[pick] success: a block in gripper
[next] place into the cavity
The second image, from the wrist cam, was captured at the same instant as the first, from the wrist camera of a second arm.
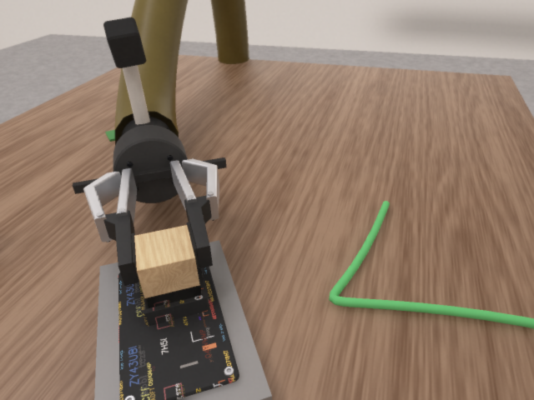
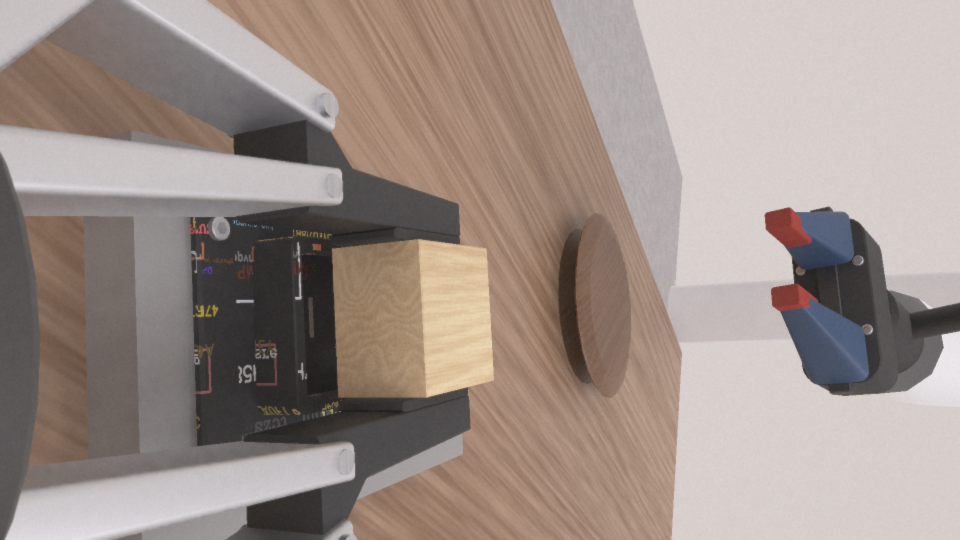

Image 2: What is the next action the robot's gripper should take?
It's lined up and straight, so push it straight in.
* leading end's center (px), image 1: (169, 273)
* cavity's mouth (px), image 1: (171, 282)
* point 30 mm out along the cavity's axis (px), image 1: (164, 249)
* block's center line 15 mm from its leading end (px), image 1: (166, 256)
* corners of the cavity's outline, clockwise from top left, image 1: (142, 270), (193, 259), (202, 295), (146, 309)
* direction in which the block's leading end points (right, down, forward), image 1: [0.02, 0.82, 0.57]
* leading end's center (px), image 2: (376, 320)
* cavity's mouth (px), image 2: (349, 321)
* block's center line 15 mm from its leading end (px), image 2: (426, 317)
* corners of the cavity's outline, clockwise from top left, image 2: (301, 248), (385, 256), (391, 384), (307, 401)
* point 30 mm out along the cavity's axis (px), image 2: (450, 316)
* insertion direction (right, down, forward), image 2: [-0.90, 0.08, 0.43]
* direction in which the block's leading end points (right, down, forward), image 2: [-0.90, 0.08, 0.43]
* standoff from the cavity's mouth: 8.4 mm
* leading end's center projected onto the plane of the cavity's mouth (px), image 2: (349, 321)
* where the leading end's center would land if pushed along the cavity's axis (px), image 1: (171, 282)
